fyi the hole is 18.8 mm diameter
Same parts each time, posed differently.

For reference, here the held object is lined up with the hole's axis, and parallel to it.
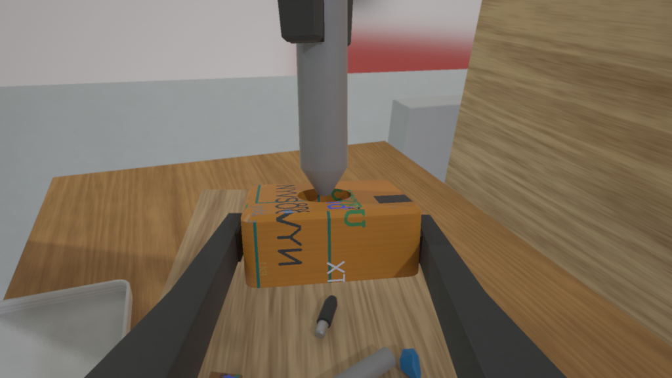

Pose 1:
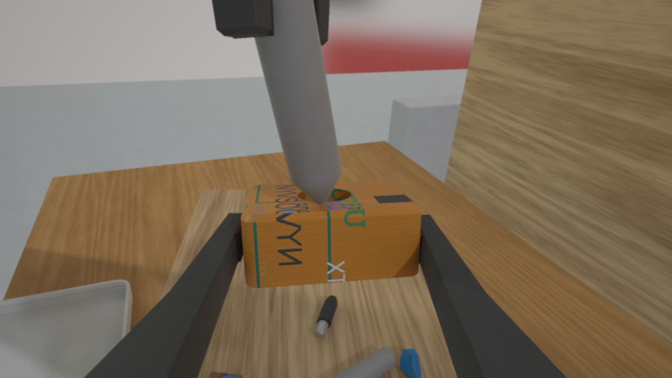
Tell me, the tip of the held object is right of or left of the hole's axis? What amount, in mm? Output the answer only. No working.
left, 1.1 mm
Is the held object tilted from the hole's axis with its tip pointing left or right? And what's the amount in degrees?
right, 9°
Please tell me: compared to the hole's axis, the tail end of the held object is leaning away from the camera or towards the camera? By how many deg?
towards, 17°
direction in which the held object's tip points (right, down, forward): [0.16, 0.84, 0.53]

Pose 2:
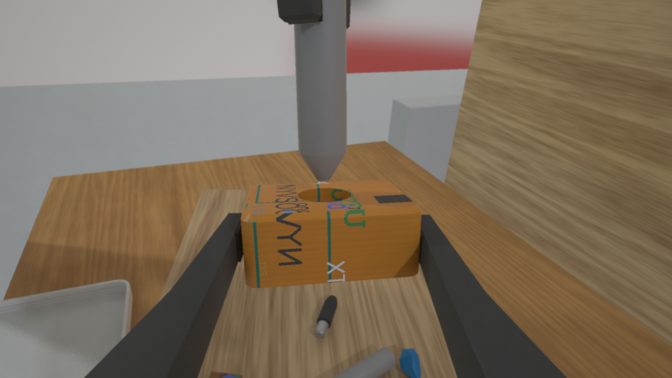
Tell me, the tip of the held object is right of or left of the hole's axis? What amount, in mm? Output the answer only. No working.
left, 0.3 mm
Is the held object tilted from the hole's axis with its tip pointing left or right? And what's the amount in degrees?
0°
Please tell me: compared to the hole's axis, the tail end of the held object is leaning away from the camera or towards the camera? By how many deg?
0°
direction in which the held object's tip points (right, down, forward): [0.01, 0.97, 0.26]

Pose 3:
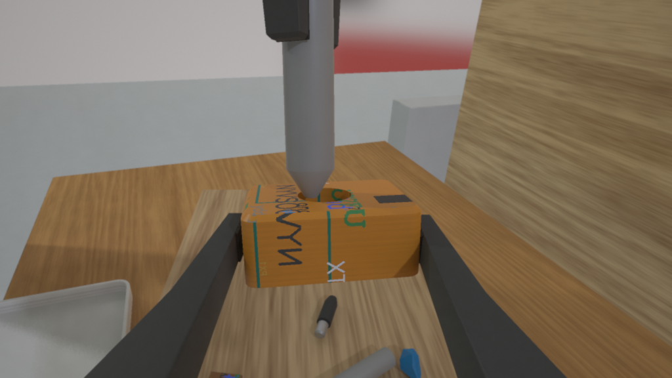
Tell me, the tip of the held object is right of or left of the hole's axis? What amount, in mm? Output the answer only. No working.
left, 4.6 mm
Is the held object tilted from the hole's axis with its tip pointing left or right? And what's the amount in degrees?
0°
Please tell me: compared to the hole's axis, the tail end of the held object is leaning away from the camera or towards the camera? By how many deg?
away, 3°
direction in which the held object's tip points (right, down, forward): [0.01, 0.98, 0.20]

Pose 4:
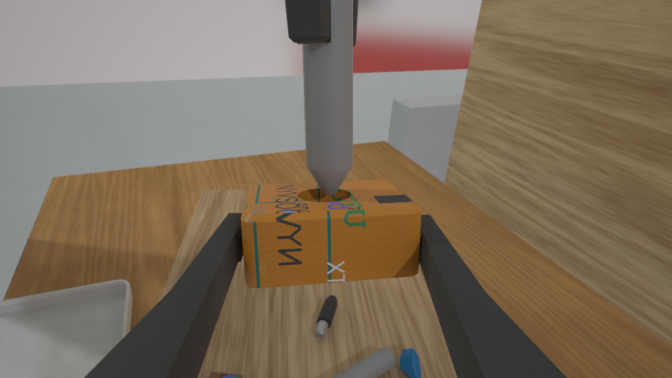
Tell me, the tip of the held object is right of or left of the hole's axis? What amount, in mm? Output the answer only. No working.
right, 1.9 mm
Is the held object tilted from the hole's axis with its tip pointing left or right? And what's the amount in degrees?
0°
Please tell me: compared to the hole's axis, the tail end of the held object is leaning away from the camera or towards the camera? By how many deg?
0°
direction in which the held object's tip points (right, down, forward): [0.01, 0.97, 0.25]

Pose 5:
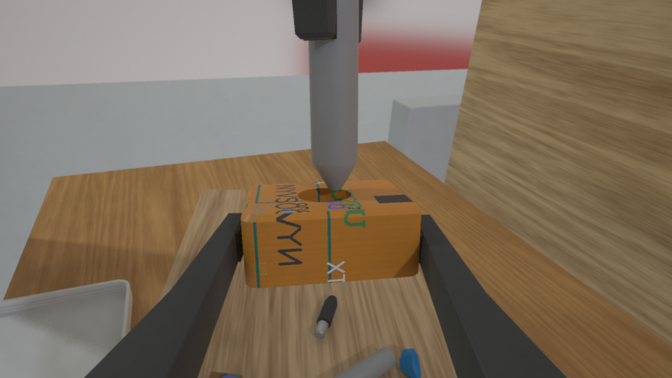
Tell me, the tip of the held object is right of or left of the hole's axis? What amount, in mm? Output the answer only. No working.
right, 3.7 mm
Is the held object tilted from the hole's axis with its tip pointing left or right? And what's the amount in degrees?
0°
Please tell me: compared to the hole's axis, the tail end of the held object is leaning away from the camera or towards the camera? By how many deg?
0°
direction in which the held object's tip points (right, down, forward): [0.01, 0.97, 0.25]
